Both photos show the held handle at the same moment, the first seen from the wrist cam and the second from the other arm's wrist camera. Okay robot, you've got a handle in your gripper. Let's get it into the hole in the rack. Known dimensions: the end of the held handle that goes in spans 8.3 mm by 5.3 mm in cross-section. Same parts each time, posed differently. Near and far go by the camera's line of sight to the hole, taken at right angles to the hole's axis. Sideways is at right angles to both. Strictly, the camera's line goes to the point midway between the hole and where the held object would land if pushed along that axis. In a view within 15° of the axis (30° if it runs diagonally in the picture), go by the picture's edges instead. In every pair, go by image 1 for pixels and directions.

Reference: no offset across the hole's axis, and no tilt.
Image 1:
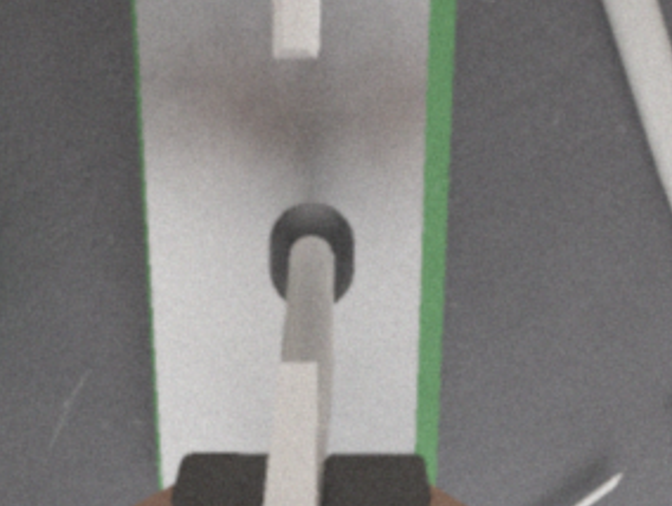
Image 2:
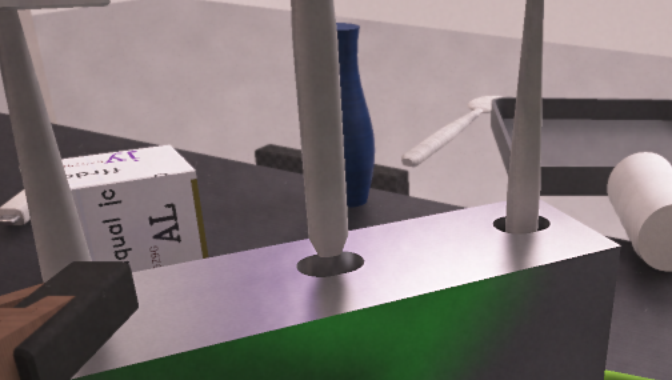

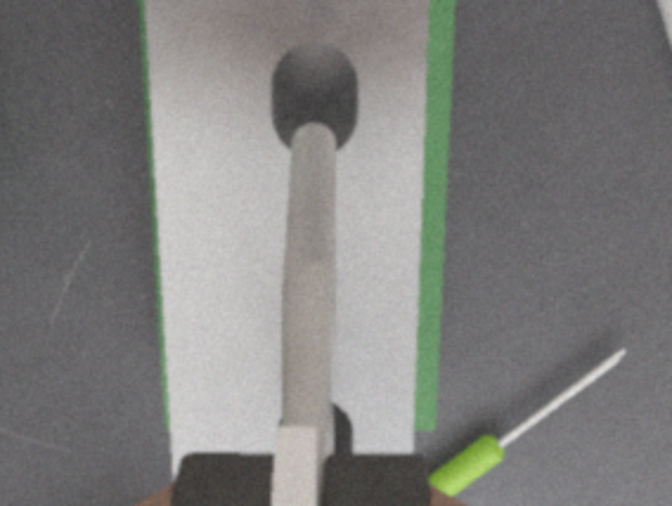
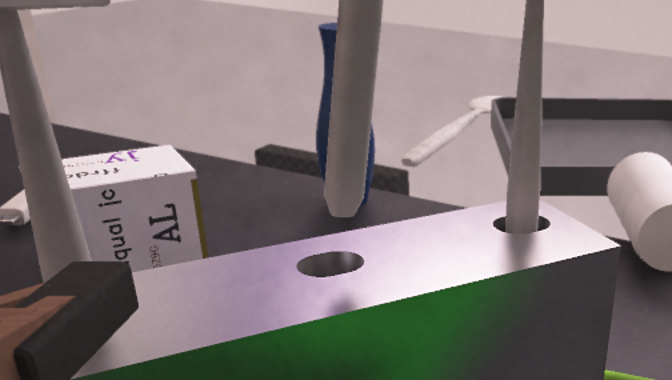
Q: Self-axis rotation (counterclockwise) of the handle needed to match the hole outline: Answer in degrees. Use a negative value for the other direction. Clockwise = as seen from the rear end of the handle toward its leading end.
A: 0.0
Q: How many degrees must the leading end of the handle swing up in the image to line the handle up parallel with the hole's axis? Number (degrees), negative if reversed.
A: -8.4
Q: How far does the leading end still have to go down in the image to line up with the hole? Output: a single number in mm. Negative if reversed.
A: -3.3
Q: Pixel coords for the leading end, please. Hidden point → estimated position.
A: (314, 145)
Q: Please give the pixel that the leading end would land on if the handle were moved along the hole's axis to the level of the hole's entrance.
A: (314, 127)
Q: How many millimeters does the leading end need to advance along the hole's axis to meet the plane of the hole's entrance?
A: 10.5 mm

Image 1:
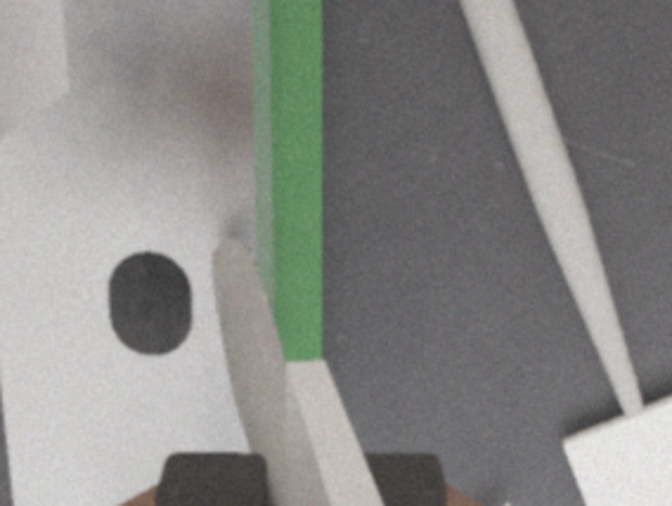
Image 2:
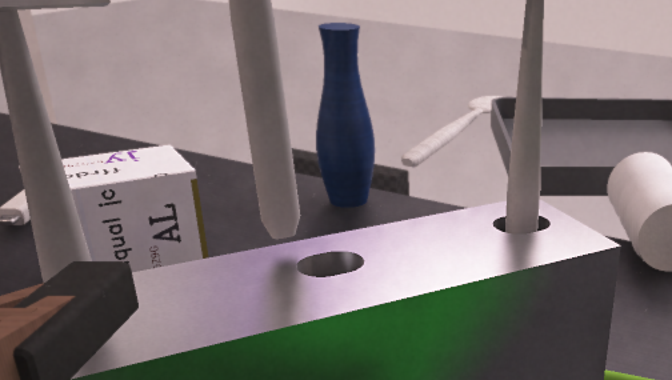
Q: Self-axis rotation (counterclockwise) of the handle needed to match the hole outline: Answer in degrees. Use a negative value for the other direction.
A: 0.0
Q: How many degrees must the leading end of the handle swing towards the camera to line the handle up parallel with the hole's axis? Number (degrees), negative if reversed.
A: 2.8
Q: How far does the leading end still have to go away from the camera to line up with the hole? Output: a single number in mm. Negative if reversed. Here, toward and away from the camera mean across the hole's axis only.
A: 9.8
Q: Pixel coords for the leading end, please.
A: (230, 264)
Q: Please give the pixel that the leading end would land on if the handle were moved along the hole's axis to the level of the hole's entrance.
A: (232, 258)
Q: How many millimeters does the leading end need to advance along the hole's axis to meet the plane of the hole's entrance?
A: 3.2 mm

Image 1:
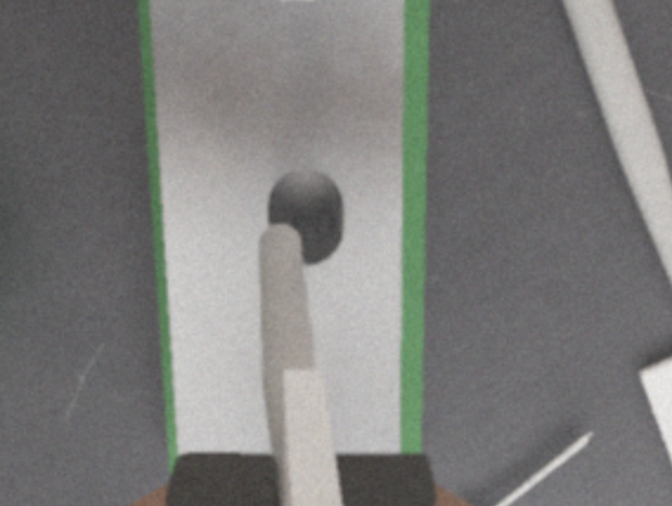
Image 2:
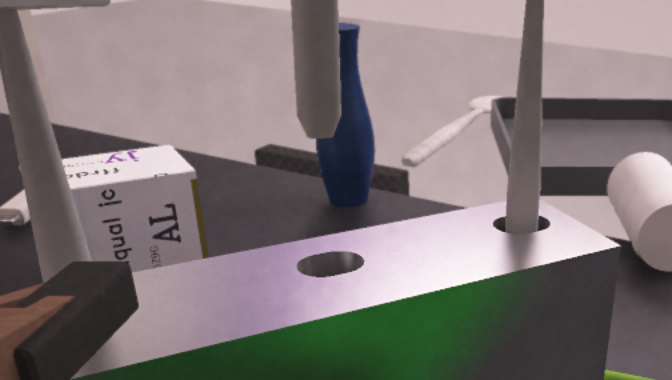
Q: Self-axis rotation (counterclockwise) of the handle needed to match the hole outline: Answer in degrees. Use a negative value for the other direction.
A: 0.9
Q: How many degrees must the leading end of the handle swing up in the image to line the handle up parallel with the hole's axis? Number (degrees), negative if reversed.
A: -2.5
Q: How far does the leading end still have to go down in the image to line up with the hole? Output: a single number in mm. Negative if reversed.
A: 1.5
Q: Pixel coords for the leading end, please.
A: (279, 248)
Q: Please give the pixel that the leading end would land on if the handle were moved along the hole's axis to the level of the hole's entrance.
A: (283, 207)
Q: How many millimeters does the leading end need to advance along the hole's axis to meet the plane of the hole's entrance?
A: 28.6 mm

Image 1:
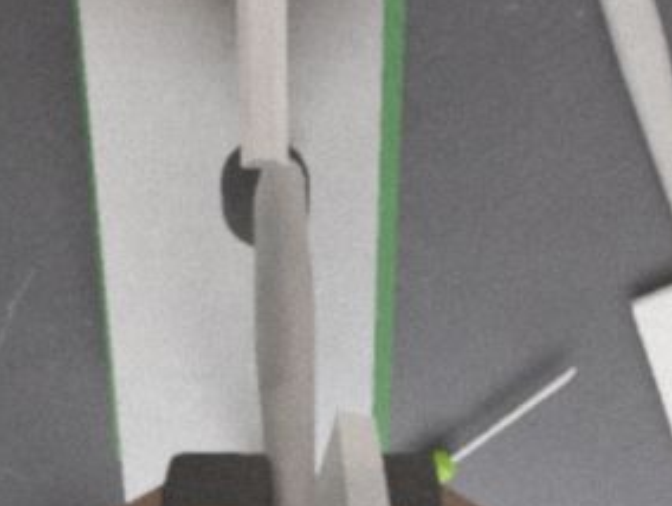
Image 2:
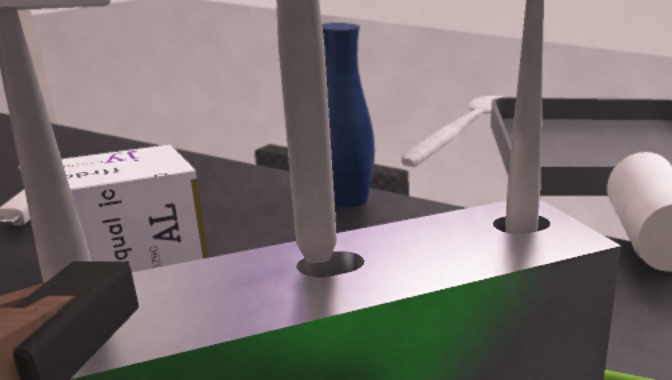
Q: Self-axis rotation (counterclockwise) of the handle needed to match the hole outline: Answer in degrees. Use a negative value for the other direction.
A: 15.1
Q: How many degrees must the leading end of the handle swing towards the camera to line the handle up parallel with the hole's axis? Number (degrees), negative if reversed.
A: 0.0
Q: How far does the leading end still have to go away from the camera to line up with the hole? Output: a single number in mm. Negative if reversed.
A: 2.1
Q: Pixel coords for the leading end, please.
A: (278, 179)
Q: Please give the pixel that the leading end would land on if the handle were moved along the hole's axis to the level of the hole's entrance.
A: (278, 178)
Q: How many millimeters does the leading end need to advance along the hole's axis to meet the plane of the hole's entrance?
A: 0.7 mm

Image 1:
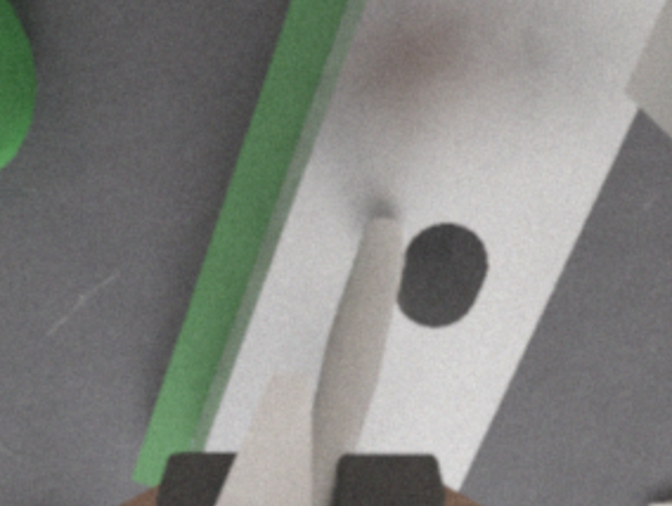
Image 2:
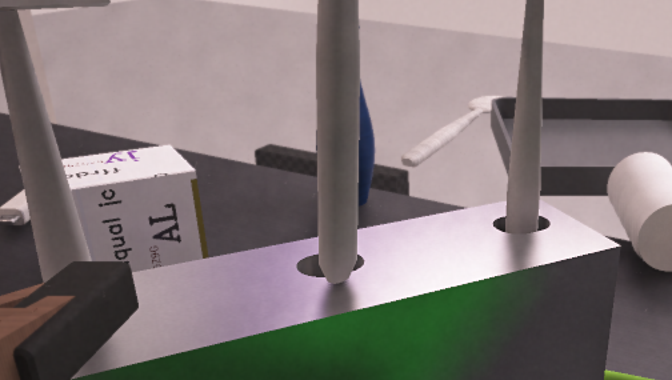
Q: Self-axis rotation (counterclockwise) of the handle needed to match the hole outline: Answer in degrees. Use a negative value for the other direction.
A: -20.4
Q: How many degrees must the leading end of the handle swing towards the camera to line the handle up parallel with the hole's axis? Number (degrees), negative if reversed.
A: 1.5
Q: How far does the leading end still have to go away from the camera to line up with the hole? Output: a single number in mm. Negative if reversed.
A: 5.8
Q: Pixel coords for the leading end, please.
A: (385, 242)
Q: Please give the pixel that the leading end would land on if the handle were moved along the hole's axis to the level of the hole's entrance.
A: (384, 241)
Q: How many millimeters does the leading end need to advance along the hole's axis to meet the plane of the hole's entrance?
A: 0.8 mm
